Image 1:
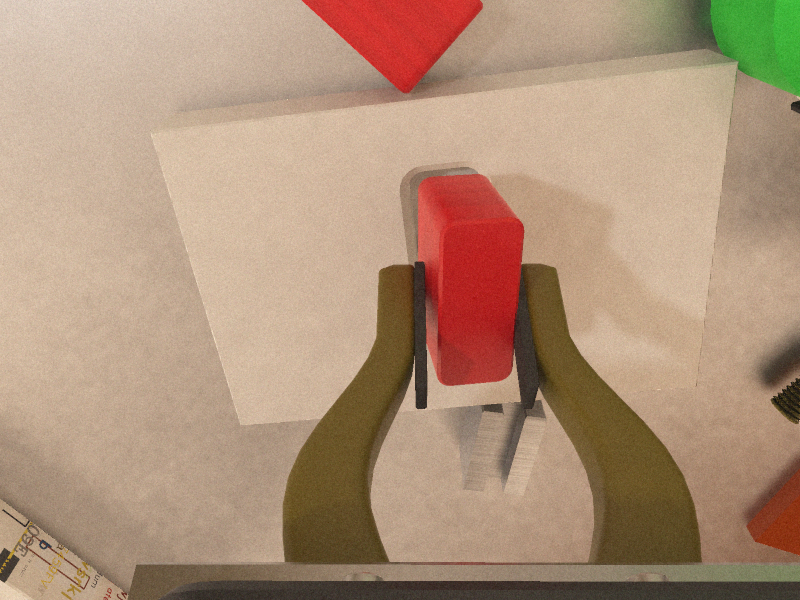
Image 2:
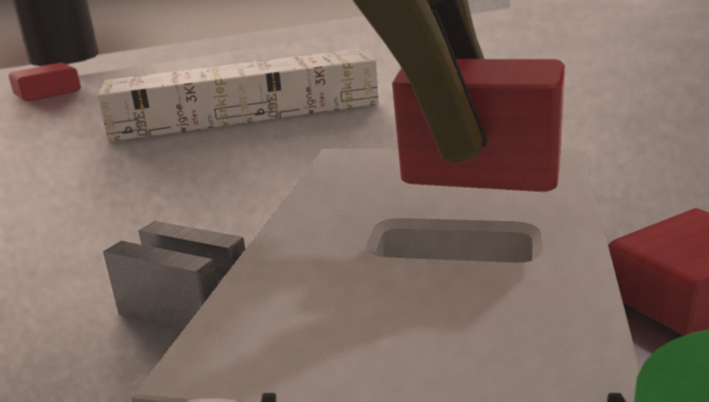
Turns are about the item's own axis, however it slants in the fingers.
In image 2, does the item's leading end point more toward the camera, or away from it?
Away
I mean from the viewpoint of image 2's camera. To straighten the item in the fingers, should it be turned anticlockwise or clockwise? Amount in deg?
0 degrees
